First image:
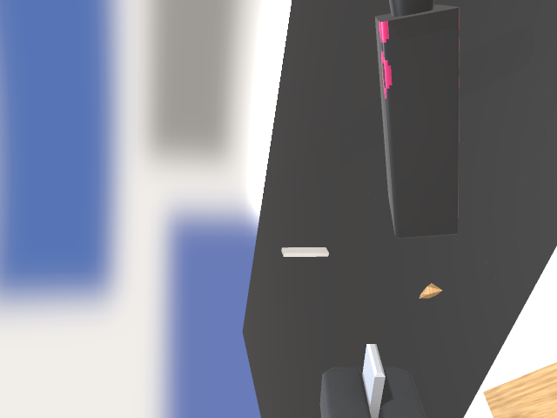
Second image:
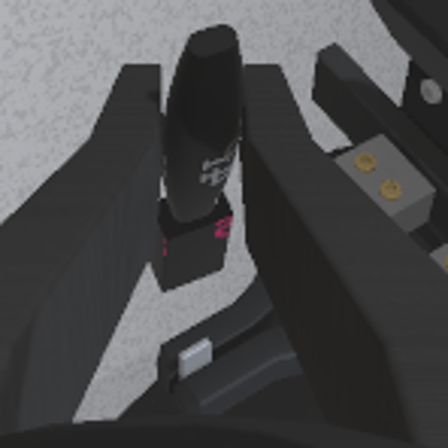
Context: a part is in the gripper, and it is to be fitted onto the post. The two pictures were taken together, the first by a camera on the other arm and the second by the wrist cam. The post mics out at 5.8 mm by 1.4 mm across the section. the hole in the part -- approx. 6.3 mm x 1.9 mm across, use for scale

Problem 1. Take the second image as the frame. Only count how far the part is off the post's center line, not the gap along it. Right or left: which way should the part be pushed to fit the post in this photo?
It should be pushed to the right.
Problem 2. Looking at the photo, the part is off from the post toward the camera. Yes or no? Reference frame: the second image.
No
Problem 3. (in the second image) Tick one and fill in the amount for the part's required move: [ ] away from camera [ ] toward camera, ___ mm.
Toward camera, 2 mm
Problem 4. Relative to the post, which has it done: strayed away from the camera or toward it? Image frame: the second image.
away
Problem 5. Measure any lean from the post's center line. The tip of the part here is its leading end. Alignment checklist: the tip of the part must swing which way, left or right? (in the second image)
right
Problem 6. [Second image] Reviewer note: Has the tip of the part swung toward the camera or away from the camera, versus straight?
The tip has swung 10° away from the camera.
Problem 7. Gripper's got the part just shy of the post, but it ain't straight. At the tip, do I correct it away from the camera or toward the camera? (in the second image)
Toward
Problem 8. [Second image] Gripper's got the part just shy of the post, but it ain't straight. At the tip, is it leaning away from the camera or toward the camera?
Away
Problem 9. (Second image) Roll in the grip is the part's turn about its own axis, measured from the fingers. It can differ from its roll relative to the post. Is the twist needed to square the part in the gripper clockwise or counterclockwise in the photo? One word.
clockwise
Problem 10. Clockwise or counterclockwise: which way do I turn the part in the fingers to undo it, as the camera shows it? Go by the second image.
clockwise
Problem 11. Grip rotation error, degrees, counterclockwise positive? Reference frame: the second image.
+23°
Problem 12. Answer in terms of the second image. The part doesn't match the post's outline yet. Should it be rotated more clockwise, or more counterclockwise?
It should be rotated more counterclockwise.
